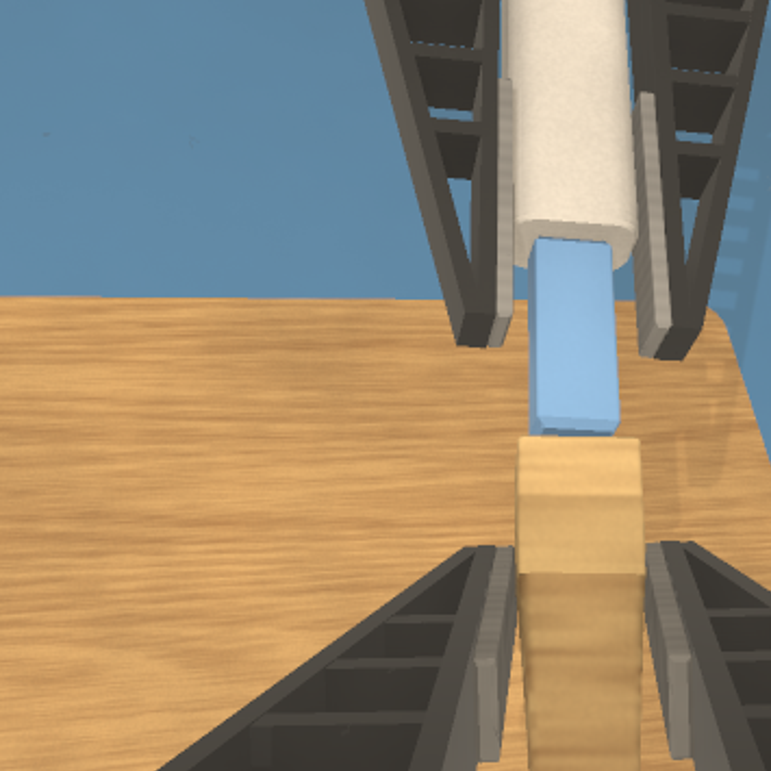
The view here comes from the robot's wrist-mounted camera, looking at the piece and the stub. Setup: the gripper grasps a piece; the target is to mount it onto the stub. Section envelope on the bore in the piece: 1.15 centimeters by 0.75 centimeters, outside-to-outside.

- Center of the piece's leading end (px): (576, 452)
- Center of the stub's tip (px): (574, 436)
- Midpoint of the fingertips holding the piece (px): (579, 582)
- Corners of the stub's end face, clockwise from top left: (542, 426), (614, 430), (605, 446), (535, 442)
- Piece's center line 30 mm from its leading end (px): (582, 703)
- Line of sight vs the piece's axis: 68°
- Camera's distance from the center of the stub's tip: 15.5 cm
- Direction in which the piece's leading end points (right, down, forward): [0.00, -0.86, 0.51]
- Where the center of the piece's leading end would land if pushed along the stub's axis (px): (575, 436)
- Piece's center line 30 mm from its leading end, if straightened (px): (583, 703)
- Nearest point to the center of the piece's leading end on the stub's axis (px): (575, 452)

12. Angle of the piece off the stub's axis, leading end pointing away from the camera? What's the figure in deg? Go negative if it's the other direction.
0

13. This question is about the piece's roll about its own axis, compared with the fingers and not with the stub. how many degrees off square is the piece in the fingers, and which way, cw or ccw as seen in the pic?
5° cw

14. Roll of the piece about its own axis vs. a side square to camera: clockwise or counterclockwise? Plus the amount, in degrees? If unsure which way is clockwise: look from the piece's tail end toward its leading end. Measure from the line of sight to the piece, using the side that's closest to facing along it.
Clockwise, 5°

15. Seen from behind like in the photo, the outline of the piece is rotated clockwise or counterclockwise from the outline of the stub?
counterclockwise

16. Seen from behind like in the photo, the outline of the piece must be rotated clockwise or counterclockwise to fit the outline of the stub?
clockwise
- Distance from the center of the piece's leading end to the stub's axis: 0.1 mm
